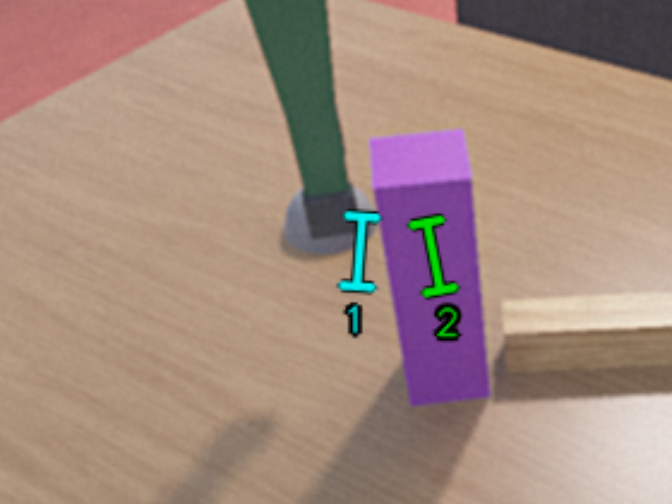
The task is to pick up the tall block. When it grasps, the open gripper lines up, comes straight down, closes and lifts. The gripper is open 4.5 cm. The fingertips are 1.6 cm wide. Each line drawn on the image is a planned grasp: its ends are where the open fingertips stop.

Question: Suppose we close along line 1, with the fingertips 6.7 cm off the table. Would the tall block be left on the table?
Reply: Yes.
